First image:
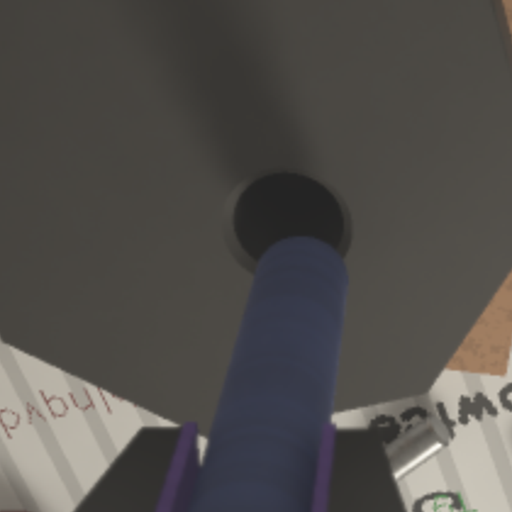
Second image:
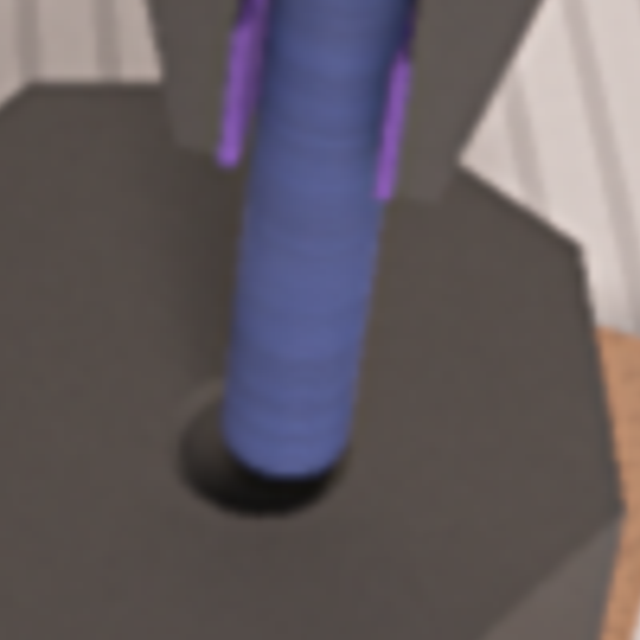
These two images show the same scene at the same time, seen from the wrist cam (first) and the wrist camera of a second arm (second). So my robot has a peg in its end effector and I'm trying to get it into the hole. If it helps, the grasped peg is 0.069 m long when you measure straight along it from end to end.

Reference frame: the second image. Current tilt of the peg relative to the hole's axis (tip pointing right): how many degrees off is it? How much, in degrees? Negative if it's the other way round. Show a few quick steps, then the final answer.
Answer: Tip at (284, 427)
50 mm back along its center line: (332, 67)
If it were straight, that would be at (310, 82)
The difference has a component of 20.1 px right
At about 11.16 px/mm, that's 20.1 / 11.16 = 1.8 mm
Its back end leans asin(1.8 / 50) = 2° that way, so its tip points left
Answer: -2

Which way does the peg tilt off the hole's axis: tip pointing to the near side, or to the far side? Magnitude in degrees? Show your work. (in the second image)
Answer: Tip at (284, 427)
50 mm back along its center line: (332, 67)
If it were straight, that would be at (310, 82)
The difference has a component of 18.1 px to the far side
At about 7.98 px/mm, that's 18.1 / 7.98 = 2.3 mm
Its back end leans asin(2.3 / 50) = 3° that way, so its tip points to the near side
Answer: Near side, 3°

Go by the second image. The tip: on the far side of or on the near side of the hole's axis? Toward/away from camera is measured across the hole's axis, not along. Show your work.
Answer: The second image: tip at (284, 427), hole at (258, 444)
The first image: tip at (302, 276), hole at (287, 227)
Let g be the gap along the axis, d the offset away from the second image's camera, and s the offset to the right in the second image
s ≈ 2.5 mm
In the second image it looks 1.9 mm out along the axis: 0.61 g + 0.79 d = 1.9
In the first image it looks 6.0 mm out along the axis: 0.47 g - 0.8 d - 0.38 s = 6.0
Solving: g = 8.2 mm, d = -3.9 mm
Answer: Near side
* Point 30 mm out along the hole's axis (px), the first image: (254, 341)
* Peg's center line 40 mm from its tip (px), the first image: (268, 445)
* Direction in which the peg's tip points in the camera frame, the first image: [0.00, -0.33, 0.94]
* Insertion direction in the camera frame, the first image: [0.03, -0.38, 0.93]
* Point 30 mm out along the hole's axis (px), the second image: (271, 252)
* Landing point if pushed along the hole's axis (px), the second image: (280, 477)
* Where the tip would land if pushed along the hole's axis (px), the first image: (309, 248)

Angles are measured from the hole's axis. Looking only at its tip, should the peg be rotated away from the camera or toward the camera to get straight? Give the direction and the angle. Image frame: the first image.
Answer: Toward the camera, 3°

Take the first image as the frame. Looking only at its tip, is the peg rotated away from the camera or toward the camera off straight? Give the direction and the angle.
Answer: Away from the camera, 3°
